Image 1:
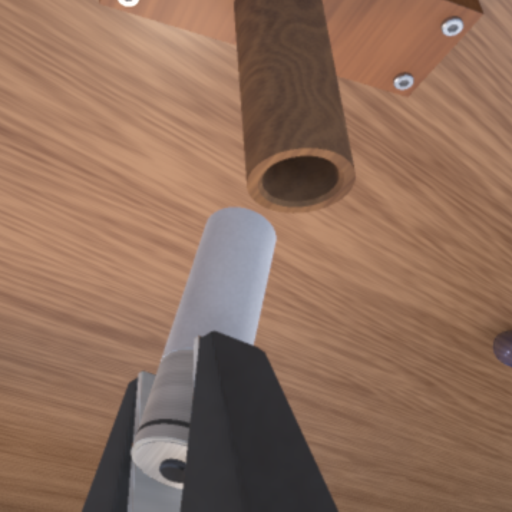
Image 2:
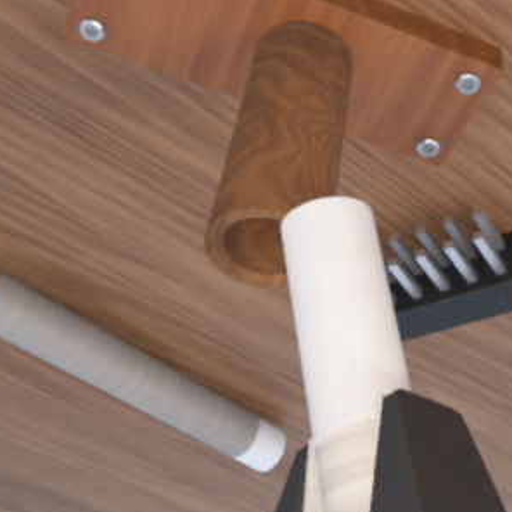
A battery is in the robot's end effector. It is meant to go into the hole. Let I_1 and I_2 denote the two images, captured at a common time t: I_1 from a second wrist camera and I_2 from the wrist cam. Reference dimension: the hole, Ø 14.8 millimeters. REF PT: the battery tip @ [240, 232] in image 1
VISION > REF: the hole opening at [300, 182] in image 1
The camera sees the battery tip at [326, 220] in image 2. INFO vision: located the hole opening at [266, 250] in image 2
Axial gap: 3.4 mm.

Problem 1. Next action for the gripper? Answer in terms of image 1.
Tilt the battery's tail end 13° to the right and 15° further from the camera, pivoting on its leading end. Move the battery 12.6 mm to the right and 10.4 mm nearer to the camera. Then slide it straight in.
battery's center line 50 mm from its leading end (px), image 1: [177, 466]
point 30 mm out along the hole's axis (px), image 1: [320, 329]
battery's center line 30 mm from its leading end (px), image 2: [361, 407]
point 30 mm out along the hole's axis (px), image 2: [233, 410]
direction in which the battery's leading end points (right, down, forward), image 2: [-0.20, -0.83, 0.51]
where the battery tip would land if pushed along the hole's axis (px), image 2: [328, 204]
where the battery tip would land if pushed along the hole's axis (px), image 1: [239, 218]

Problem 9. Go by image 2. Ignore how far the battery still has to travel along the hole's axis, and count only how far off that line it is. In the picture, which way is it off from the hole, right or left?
right
